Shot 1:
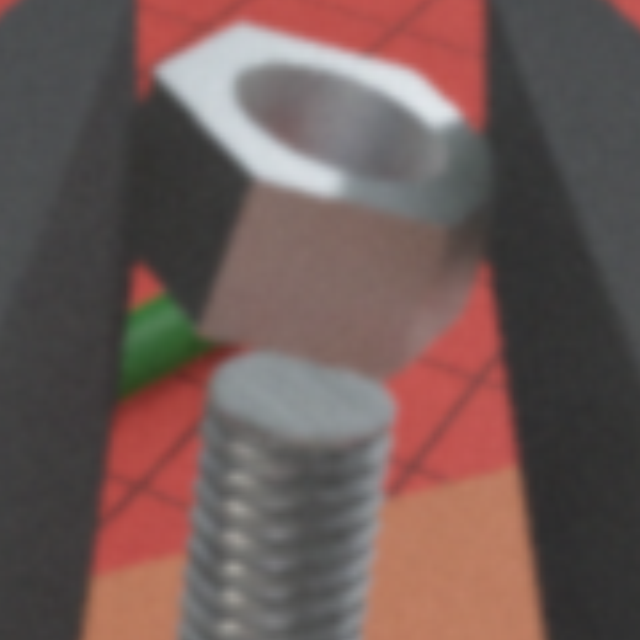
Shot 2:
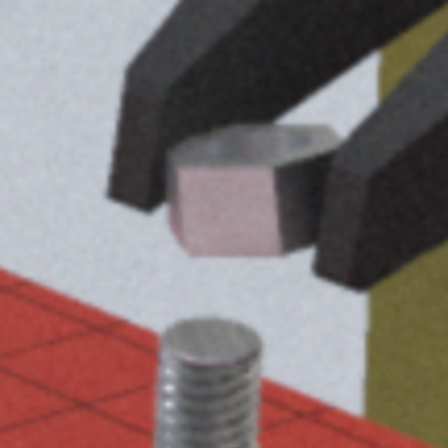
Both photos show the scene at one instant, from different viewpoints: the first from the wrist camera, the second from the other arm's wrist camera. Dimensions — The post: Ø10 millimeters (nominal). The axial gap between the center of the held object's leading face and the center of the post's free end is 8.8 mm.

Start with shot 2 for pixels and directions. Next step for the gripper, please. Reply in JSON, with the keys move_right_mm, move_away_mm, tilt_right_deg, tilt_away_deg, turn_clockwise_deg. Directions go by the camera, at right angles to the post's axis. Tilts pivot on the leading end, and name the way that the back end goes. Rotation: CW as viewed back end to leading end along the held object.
{"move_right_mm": -4.1, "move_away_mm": -4.5, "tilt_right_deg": 9, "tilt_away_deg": -9, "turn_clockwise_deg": 0}
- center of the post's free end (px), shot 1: (302, 390)
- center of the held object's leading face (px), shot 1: (282, 272)
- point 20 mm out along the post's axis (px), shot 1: (351, 20)
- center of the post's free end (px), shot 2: (211, 338)
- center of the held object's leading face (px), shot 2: (262, 234)
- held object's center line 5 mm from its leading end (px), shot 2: (257, 182)
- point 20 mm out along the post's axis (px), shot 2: (223, 139)
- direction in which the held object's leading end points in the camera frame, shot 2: [0.10, 0.98, 0.17]
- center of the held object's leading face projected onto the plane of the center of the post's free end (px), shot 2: (257, 320)
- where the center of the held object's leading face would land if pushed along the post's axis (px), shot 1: (260, 439)

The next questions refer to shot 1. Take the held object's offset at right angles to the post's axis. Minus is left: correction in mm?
2 mm

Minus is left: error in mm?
-2 mm

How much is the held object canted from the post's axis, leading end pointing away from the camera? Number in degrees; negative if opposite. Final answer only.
4.0

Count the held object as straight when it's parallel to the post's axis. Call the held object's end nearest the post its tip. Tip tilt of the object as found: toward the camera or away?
As found, the tip is tilted 4.0° away from the camera.
